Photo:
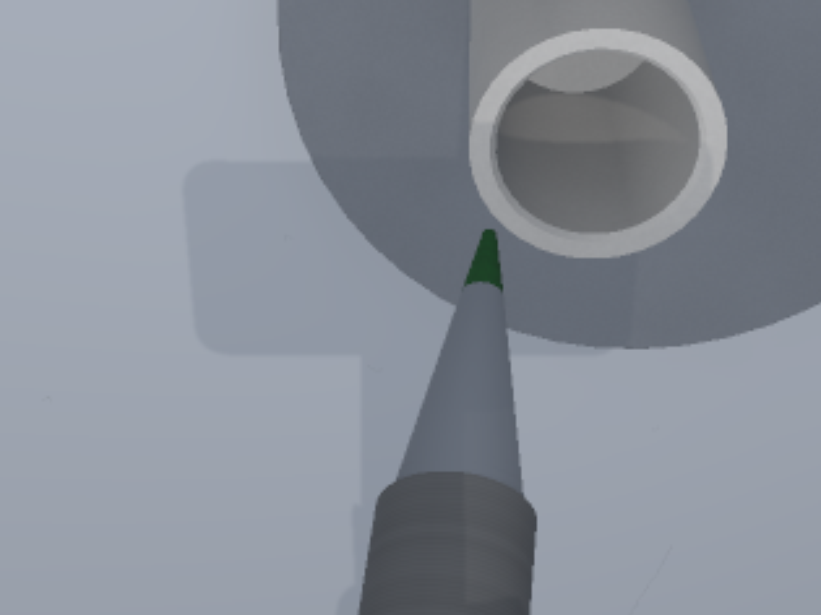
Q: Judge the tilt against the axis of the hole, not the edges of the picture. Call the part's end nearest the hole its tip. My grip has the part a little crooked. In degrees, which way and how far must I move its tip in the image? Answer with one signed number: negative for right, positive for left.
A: 7°
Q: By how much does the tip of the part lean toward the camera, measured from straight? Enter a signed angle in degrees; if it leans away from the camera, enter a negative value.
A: 16°
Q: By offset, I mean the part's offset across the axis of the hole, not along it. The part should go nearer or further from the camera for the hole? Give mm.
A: Nearer, 11.0 mm.
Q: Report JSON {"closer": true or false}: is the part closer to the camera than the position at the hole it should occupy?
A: {"closer": false}
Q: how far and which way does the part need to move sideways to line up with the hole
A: 15.0 mm right
